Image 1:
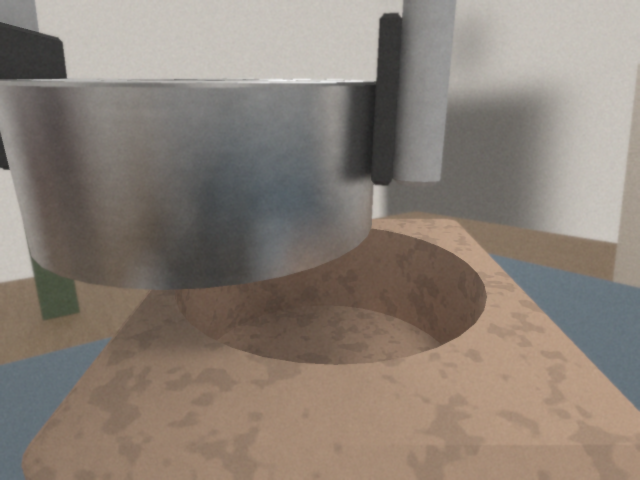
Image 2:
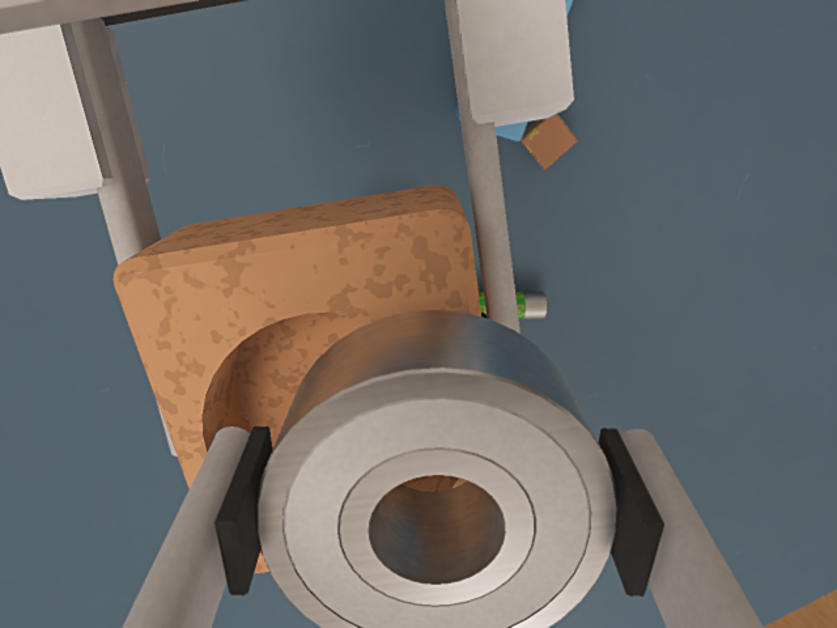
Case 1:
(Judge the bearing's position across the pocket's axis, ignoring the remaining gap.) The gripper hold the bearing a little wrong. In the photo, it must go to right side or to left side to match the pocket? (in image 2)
Left side
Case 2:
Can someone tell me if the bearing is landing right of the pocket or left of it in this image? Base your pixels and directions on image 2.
It's landing right of it.
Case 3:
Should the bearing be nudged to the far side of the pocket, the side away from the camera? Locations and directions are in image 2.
Yes
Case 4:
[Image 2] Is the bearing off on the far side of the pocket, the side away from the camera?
No
